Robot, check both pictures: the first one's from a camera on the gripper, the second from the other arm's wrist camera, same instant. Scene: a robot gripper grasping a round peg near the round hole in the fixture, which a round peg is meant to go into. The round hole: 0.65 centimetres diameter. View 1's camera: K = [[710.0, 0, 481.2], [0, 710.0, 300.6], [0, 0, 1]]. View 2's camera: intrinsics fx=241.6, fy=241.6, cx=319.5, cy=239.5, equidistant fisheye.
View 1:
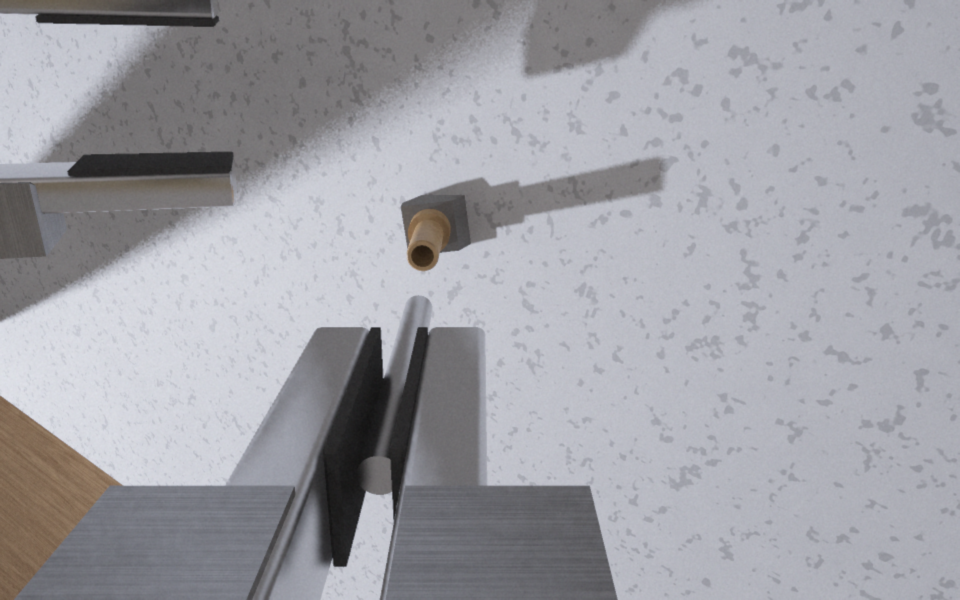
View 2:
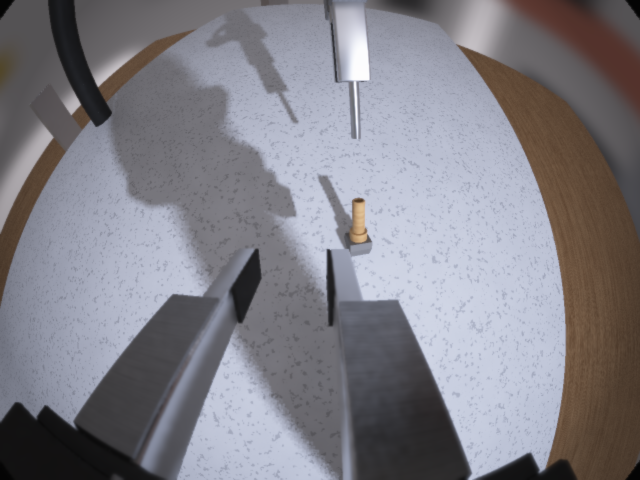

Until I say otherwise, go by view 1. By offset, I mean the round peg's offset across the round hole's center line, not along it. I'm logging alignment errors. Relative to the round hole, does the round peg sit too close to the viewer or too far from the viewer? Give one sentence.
It sits too close to the viewer.

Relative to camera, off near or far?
Near

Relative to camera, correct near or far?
Far

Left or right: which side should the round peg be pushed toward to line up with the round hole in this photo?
left

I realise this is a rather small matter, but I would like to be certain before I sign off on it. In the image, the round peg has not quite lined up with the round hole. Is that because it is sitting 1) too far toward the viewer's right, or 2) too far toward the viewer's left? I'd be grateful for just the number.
1

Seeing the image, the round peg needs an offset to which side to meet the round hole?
The left
